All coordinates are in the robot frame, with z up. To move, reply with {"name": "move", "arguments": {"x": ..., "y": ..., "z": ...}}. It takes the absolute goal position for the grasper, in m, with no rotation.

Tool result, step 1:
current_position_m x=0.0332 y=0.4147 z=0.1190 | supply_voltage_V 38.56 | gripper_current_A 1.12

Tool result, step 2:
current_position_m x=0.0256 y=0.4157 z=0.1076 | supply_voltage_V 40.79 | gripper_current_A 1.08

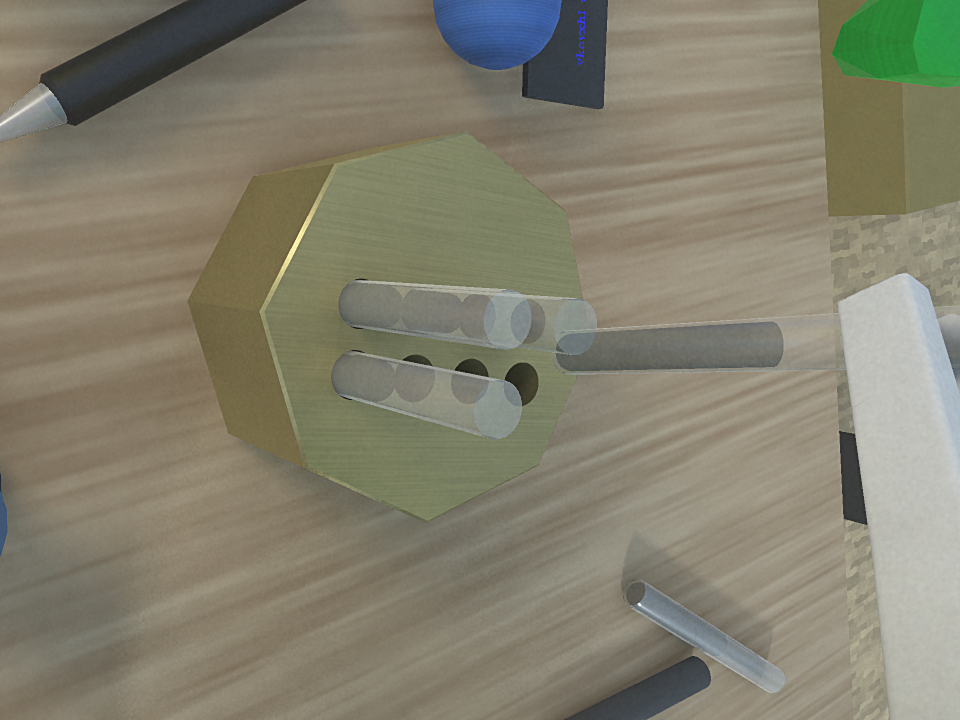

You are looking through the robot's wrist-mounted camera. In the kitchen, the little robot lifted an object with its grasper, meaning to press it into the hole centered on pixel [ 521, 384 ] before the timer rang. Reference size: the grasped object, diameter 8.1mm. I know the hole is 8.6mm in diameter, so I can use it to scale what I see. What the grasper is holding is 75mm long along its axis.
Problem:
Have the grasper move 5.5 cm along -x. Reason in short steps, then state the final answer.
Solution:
Now at x=0.0256 y=0.4157 z=0.1076
Move by x=-0.0550 y=0.0000 z=0.0000
x: 0.0256 - 0.0550 = -0.0294
y: 0.4157 + 0.0000 = 0.4157
z: 0.1076 + 0.0000 = 0.1076
Answer: {"name": "move", "arguments": {"x": -0.0294, "y": 0.4157, "z": 0.1076}}
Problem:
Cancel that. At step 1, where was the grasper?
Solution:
x=0.0332 y=0.4147 z=0.1190
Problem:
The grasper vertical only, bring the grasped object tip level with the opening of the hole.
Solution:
{"name": "move", "arguments": {"x": 0.0256, "y": 0.4157, "z": 0.0963}}
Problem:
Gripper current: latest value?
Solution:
1.08 A
